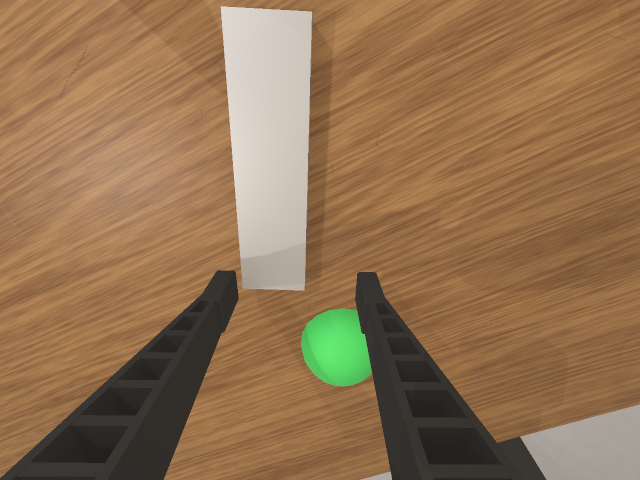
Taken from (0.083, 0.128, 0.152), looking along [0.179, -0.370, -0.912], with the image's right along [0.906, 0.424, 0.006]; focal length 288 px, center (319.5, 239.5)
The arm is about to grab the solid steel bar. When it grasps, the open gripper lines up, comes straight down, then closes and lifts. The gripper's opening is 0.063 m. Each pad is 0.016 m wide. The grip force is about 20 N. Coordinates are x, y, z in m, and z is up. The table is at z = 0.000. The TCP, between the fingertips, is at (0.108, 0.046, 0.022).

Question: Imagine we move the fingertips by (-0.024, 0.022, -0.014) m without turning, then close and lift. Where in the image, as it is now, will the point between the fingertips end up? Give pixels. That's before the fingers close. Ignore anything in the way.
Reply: (273, 224)

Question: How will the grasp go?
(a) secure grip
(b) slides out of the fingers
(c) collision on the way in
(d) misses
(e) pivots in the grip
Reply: a
